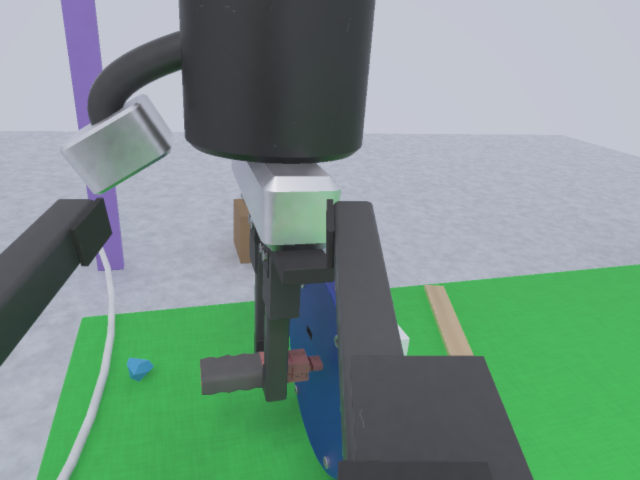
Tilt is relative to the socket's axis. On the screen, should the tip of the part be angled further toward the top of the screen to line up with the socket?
Yes

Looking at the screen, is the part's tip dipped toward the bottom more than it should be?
Yes

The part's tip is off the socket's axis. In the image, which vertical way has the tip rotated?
Down

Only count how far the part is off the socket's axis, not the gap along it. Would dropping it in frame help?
No

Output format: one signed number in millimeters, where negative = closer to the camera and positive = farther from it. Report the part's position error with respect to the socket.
-25.0

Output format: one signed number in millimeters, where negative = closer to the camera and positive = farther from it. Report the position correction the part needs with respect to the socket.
25.0
